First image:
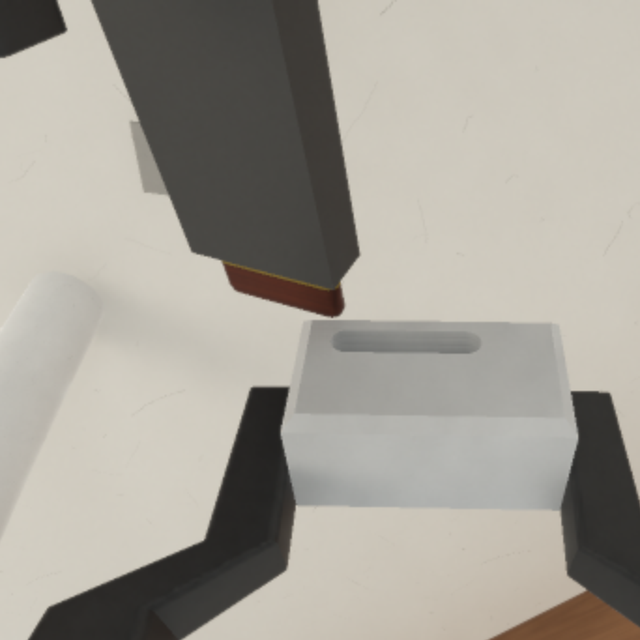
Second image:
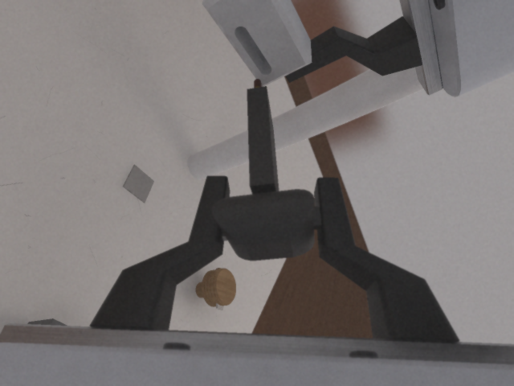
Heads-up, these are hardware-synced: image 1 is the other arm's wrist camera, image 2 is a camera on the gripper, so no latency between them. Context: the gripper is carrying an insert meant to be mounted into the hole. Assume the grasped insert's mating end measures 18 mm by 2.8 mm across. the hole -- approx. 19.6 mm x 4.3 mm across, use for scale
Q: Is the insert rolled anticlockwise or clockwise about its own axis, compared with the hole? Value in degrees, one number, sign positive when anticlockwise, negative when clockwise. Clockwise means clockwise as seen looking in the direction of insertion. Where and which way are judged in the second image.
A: -24
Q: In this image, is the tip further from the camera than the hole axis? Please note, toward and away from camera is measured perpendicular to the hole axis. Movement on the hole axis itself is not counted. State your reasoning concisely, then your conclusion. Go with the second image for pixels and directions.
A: The second image: tip at (260, 97), hole at (254, 52)
The first image: tip at (287, 298), hole at (406, 341)
Let g be the gap along the axis, d the offset away from the second image's camera, and s the offset to the right in the second image
s ≈ 3.9 mm
In the second image it looks 15.3 mm out along the axis: 0.53 g + 0.85 d - 0.03 s = 15.3
In the first image it looks 6.1 mm out along the axis: 0.76 g + 0.42 d - 0.49 s = 6.1
Solving: g = 0.8 mm, d = 17.6 mm
So: Yes
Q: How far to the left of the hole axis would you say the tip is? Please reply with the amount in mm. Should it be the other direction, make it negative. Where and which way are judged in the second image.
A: -3.9
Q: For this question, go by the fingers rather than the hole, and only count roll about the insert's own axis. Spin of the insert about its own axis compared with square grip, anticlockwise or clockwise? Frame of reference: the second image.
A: Anticlockwise
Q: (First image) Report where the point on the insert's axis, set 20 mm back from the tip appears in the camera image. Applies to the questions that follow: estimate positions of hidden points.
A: (248, 163)
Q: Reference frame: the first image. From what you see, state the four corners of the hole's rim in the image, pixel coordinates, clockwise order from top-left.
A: (333, 329), (480, 331), (481, 353), (330, 351)
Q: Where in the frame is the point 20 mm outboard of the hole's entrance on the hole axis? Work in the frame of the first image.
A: (403, 198)
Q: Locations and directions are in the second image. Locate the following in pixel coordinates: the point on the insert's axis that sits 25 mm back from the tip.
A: (263, 146)
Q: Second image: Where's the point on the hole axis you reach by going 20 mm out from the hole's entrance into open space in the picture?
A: (249, 90)
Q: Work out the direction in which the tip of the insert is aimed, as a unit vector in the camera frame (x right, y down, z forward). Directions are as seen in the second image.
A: [-0.04, -0.84, 0.54]
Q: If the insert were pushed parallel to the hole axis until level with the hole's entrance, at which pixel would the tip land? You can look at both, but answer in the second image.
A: (260, 96)
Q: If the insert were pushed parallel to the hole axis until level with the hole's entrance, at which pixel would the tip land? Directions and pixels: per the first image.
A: (288, 302)
